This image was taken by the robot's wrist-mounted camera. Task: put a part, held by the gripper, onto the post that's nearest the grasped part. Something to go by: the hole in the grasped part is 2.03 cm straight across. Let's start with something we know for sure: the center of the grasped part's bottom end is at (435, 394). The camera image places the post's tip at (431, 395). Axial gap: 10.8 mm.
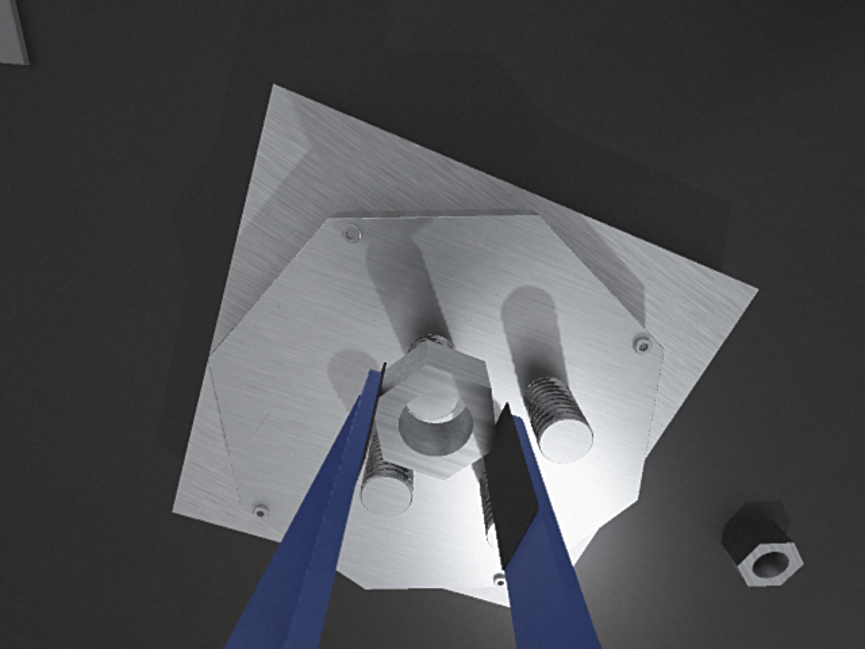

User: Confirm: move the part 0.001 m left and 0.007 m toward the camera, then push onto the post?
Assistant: Not yet. That move goes the wrong way. Move the part 0.001 m left and 0.007 m away from the camera. Then guide it straight on.
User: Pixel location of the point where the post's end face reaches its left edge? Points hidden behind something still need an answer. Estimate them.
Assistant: (403, 395)
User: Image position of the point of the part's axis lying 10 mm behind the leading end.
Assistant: (435, 411)
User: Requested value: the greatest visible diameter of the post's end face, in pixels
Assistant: 55
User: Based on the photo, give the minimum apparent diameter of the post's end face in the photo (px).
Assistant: 48
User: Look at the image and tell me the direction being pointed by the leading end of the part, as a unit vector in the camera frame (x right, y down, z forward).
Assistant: [-0.01, -0.37, 0.93]
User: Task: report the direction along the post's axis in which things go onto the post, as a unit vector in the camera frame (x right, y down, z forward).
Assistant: [-0.01, -0.37, 0.93]
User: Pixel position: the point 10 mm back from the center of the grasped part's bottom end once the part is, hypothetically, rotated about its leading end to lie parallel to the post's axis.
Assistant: (435, 411)
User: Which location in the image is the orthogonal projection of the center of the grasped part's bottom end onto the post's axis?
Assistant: (431, 413)
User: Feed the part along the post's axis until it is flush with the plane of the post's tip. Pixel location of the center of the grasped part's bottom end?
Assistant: (435, 378)
